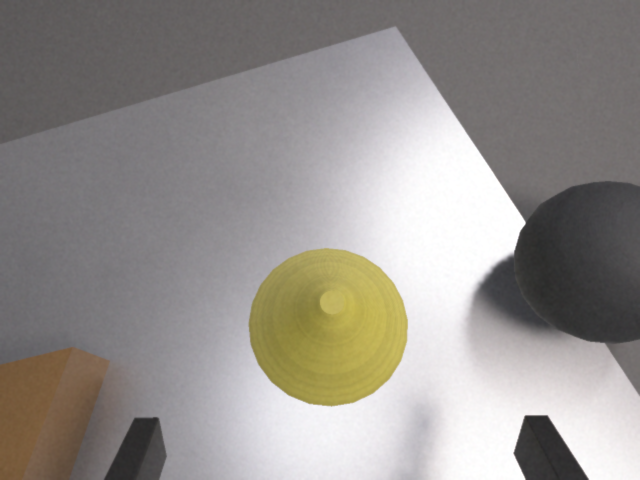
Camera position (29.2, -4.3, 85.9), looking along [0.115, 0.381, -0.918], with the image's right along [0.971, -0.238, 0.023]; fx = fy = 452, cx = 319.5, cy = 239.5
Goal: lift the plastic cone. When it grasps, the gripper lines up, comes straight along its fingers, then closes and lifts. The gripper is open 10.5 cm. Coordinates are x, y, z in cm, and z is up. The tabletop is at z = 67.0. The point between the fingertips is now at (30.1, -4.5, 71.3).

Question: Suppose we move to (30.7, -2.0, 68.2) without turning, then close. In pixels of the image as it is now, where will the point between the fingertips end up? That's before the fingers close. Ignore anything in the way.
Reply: (335, 360)

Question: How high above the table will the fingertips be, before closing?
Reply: 1.2 cm

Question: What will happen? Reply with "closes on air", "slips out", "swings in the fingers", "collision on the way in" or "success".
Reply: slips out

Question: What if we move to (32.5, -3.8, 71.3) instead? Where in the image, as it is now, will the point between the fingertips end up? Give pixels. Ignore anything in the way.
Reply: (410, 390)

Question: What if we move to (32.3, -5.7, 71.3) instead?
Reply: (424, 457)
